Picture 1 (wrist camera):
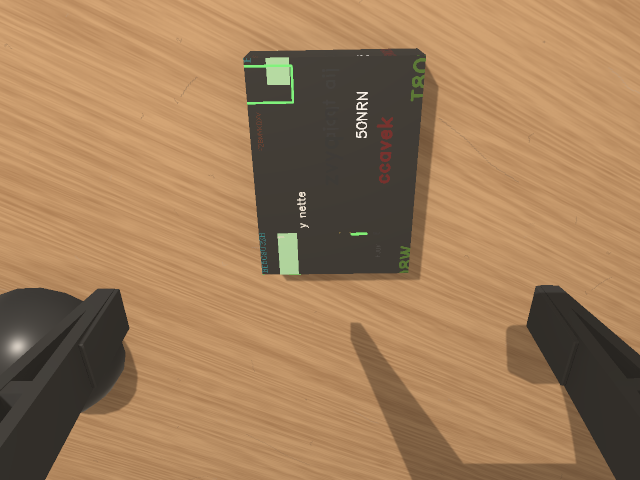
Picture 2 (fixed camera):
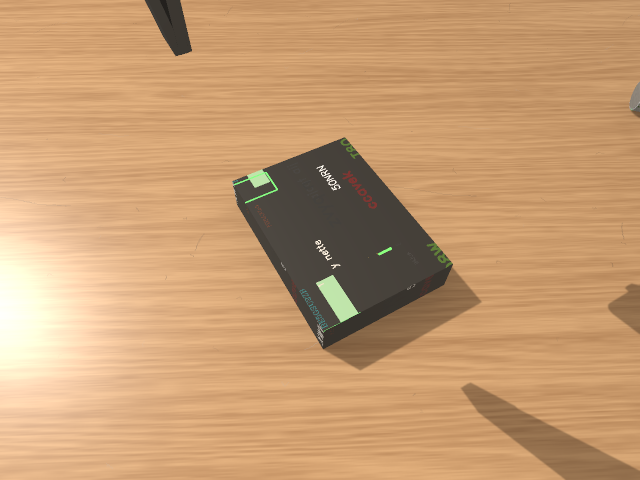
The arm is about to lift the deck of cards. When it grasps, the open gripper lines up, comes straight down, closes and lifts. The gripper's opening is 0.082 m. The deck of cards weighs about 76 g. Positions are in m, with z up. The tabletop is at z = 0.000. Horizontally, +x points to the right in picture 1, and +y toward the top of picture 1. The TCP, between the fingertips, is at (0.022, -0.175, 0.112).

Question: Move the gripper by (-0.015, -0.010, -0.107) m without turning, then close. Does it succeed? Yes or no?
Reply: No

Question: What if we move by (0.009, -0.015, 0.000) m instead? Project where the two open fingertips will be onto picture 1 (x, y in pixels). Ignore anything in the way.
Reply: (177, 366) and (555, 364)
